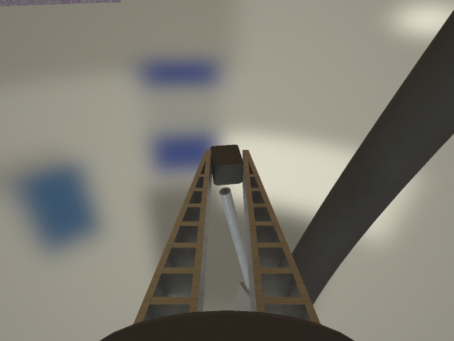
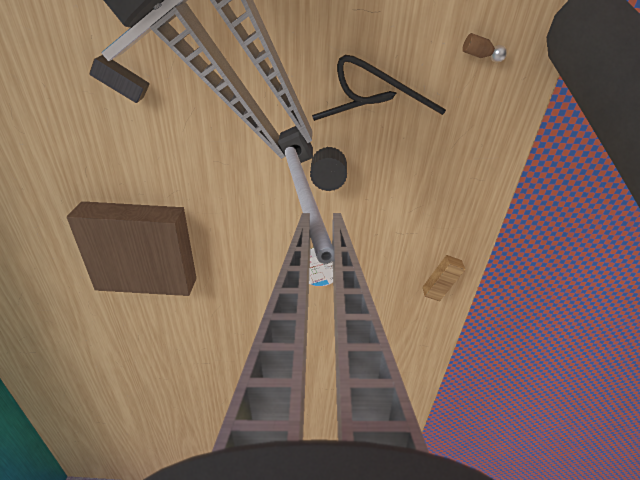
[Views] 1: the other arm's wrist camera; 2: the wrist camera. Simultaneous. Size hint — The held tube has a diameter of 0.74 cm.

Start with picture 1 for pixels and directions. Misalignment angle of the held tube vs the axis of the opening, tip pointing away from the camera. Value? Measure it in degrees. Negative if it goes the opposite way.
0
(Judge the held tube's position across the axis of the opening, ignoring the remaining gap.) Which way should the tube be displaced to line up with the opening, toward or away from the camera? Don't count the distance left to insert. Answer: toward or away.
away
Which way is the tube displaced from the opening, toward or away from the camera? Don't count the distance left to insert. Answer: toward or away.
toward
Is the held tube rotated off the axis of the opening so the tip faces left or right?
left
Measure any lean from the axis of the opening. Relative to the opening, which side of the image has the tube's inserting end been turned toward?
Left
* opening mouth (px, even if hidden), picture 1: (226, 176)
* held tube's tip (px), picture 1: (224, 191)
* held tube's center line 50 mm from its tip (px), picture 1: (238, 242)
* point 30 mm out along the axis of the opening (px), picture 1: (226, 211)
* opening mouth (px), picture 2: (295, 150)
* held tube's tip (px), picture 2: (290, 152)
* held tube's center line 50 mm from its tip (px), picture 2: (300, 180)
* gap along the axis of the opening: 8.9 mm
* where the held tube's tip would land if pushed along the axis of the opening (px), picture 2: (291, 146)
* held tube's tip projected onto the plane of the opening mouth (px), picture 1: (224, 180)
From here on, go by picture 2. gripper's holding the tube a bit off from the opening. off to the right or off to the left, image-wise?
to the left
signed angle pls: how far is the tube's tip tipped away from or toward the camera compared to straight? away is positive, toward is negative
+7°
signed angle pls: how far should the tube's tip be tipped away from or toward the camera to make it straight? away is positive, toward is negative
-7°
